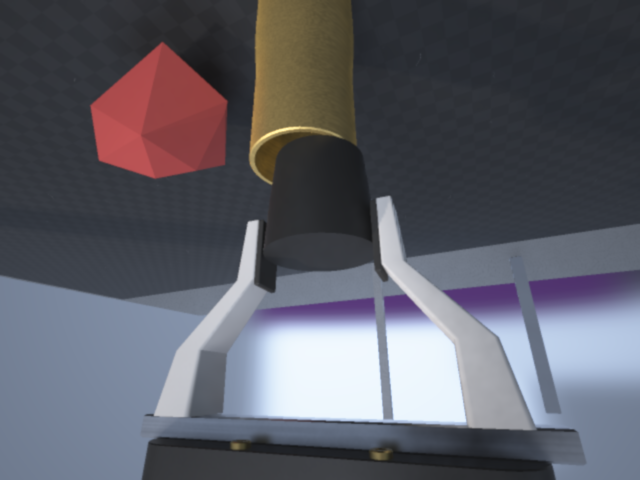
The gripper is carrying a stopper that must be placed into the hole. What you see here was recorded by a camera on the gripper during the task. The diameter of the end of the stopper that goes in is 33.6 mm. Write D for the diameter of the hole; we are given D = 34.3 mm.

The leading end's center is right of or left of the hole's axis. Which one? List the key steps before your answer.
Leading end at (319, 164), hole at (303, 164)
Gap along the axis ≈ 0.2 mm
Pushed straight in, it lands at (319, 163)
Its miss has a component of 16.0 px right
Scale that way ≈ 2.85 px/mm
Offset = 16.0 / 2.85 = 5.6 mm
=> Right
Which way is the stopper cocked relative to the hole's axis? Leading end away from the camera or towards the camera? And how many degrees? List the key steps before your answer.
If it were straight, the stopper would be seen about 55° from end-on
It's seen about 55° from end-on
Its rear end leans 55 - 55 = 0°
=> 0°
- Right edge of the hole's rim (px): (352, 164)
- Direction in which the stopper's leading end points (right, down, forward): [-0.01, -0.93, 0.38]
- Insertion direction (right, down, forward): [-0.01, -0.93, 0.38]
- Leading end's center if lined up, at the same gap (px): (303, 165)
